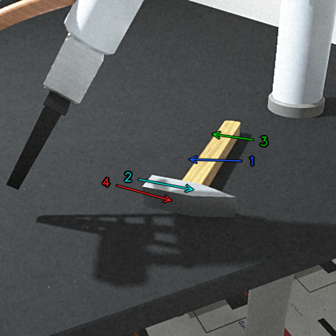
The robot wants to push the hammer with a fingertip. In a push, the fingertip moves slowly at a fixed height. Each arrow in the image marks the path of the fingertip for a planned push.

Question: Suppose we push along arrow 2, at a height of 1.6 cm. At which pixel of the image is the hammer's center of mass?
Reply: (186, 191)

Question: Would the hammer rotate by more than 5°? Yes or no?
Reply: No
